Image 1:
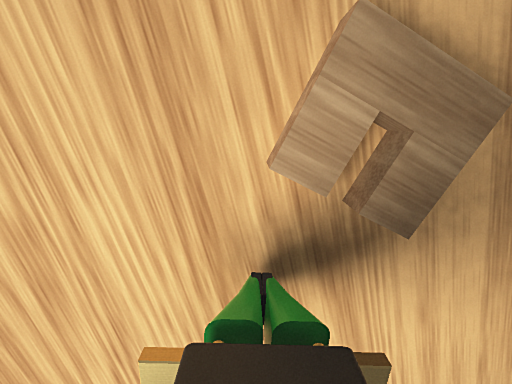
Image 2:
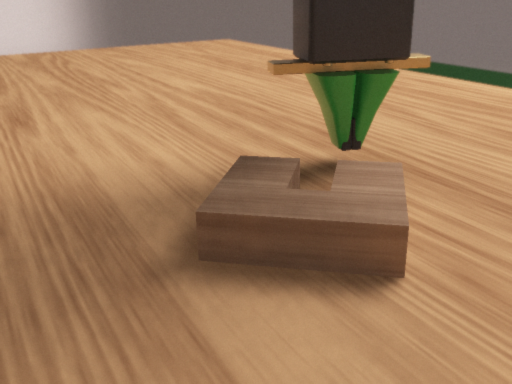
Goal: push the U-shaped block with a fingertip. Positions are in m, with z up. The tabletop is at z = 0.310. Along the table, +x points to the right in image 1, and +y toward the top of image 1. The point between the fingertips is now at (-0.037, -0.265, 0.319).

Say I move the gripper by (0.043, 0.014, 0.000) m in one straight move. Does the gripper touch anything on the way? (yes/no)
no

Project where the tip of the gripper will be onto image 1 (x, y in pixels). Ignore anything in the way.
(339, 263)

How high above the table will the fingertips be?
0.009 m

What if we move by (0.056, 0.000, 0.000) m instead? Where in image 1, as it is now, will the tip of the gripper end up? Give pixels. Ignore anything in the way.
(359, 284)
